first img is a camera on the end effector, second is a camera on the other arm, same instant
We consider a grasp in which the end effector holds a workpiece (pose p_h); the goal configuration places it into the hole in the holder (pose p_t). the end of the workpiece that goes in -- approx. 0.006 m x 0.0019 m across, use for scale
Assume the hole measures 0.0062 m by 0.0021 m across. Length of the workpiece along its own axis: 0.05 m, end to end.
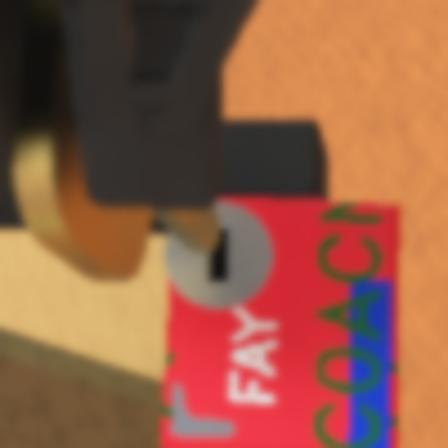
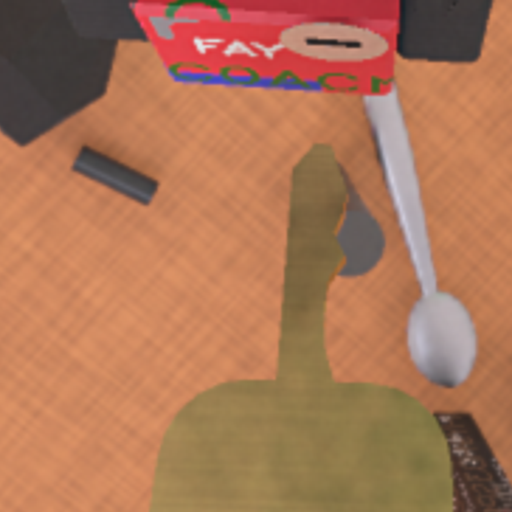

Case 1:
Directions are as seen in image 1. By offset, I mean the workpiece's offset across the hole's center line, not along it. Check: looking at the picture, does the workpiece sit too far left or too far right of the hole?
Too far left
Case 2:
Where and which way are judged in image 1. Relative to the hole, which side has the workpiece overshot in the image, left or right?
Left
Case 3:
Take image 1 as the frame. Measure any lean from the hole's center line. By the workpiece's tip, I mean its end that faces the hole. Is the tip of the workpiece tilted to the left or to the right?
The tip is tilted to the right.
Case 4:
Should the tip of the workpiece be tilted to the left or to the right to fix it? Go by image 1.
The tip should be tilted to the left.
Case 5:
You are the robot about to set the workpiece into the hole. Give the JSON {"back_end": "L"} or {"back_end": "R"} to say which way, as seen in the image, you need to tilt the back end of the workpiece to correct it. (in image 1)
{"back_end": "R"}
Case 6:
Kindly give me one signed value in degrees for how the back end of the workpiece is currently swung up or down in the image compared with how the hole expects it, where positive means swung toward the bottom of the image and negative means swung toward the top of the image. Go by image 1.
-3°
